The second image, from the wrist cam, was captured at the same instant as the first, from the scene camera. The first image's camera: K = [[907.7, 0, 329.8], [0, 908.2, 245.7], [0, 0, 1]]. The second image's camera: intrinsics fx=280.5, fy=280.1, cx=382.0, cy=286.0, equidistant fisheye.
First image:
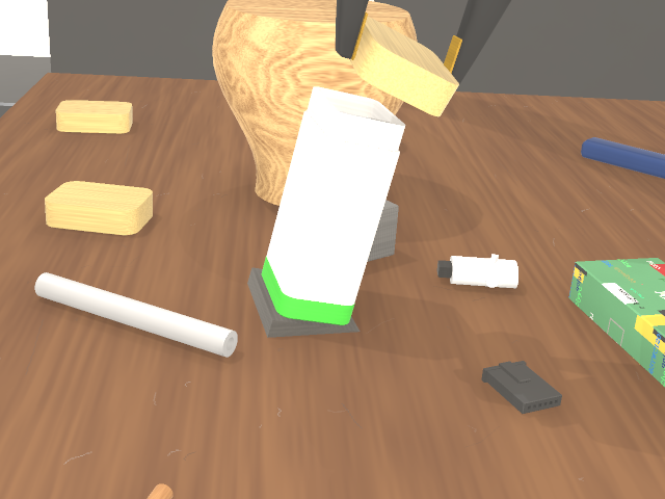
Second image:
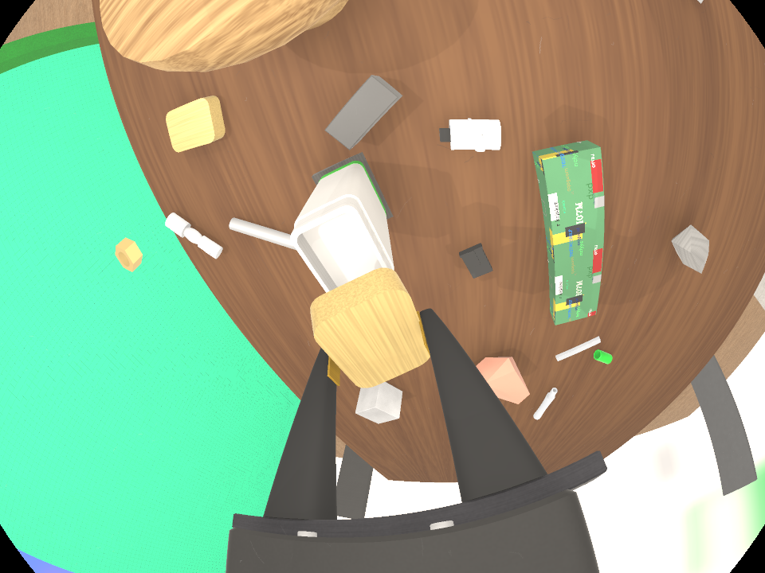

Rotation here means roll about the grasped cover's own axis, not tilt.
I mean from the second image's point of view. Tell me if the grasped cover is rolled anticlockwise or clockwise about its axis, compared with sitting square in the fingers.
Clockwise
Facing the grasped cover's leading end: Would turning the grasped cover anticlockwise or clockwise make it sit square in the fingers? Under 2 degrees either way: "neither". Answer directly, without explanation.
Clockwise
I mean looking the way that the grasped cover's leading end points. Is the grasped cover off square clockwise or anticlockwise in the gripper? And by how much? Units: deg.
Clockwise, 5 degrees
